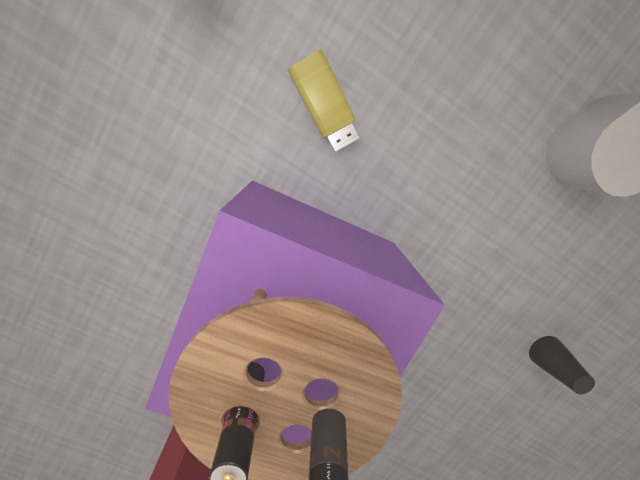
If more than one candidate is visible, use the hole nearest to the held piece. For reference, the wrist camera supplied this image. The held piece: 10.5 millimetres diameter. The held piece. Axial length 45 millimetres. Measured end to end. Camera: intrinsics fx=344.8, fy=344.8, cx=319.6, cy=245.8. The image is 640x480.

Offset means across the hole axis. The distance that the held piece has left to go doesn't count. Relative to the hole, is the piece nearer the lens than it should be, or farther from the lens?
Farther
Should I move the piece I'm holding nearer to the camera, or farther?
I should move it nearer.
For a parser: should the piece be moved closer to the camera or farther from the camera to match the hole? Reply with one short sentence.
It should be moved closer to the camera.
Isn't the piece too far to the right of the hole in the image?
Yes
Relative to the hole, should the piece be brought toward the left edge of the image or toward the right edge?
It should be brought toward the left edge.
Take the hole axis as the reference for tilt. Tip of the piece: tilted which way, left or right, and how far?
5° to the right
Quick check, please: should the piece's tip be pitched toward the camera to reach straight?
No
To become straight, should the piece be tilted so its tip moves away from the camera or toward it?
It should be tilted so its tip moves away from the camera.
